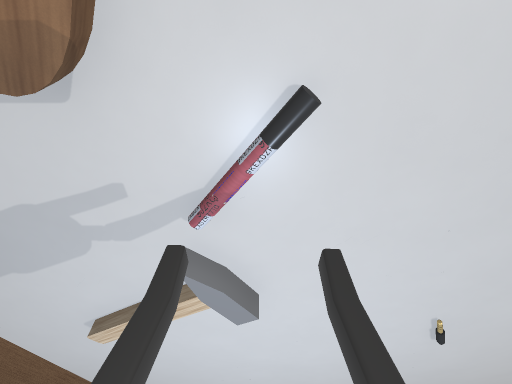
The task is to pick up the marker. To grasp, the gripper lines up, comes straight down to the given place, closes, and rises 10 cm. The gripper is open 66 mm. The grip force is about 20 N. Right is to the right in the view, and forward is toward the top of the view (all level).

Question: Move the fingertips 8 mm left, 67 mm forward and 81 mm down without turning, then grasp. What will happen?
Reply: The fingers miss it, and close on air.

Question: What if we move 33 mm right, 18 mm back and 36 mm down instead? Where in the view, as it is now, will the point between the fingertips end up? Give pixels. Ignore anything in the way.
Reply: (306, 228)

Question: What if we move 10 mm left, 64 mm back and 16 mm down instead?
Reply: (240, 294)
